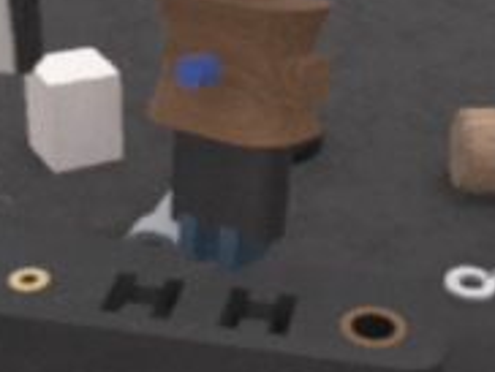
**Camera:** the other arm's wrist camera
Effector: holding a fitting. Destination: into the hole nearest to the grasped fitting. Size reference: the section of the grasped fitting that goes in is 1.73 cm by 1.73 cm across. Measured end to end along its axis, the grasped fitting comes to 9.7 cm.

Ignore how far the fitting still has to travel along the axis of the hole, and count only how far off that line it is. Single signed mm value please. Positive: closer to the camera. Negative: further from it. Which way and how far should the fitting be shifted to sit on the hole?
3.9
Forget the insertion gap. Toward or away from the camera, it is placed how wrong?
Too far away from the camera
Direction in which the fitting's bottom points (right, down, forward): [-0.12, 0.93, 0.33]
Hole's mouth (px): (258, 310)
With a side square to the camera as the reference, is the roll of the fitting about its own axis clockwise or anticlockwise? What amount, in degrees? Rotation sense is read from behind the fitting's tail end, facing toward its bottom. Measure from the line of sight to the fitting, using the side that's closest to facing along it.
Clockwise, 34°
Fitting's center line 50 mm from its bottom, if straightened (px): (230, 77)
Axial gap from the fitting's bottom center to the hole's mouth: 13.2 mm
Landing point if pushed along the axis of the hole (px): (224, 301)
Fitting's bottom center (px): (225, 258)
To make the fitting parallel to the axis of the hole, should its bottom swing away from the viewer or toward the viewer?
Away
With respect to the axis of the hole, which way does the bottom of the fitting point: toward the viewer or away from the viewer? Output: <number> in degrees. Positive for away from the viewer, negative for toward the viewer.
-12
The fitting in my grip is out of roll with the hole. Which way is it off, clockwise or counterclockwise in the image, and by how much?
Clockwise, by 23°.
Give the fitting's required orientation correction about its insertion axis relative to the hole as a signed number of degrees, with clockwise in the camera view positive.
-23°
